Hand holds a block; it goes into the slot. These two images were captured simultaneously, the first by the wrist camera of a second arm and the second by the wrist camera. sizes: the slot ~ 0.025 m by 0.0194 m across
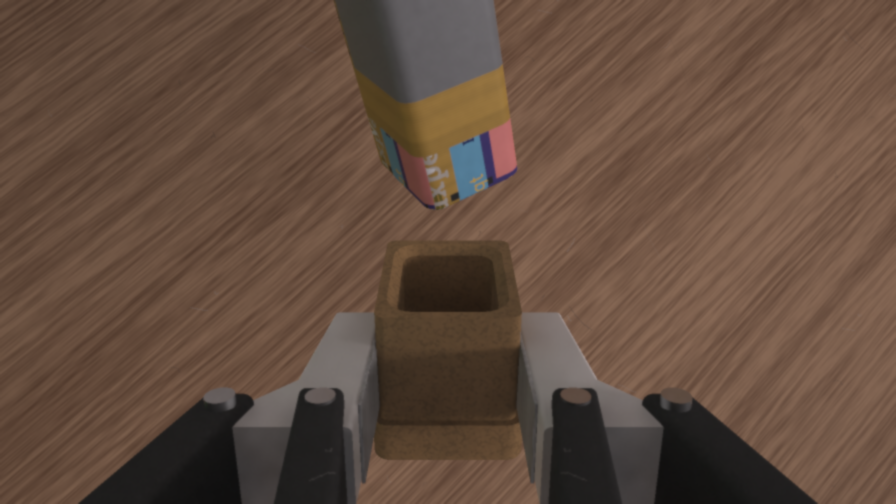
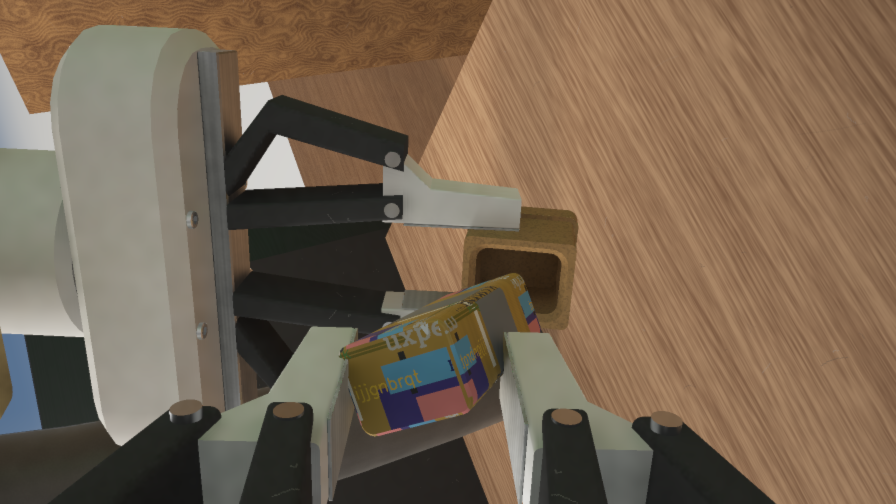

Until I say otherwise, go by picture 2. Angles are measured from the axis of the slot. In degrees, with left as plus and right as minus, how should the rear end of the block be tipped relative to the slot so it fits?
-13°
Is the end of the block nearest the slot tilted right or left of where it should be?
right
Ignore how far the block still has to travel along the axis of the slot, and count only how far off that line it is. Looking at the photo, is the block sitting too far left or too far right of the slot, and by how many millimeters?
Too far left, 5.5 mm
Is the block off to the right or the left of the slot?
It's off to the left.
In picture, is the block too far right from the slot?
No
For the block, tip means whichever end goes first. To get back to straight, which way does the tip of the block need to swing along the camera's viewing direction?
Toward the camera
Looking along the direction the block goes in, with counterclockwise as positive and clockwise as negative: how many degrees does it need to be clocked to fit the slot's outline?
-27°
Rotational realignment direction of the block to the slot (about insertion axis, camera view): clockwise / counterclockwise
clockwise
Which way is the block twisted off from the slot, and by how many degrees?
Counterclockwise, 27°
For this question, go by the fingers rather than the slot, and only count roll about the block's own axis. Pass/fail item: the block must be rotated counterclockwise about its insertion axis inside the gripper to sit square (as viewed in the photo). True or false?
False
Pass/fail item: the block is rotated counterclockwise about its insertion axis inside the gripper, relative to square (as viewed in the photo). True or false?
True
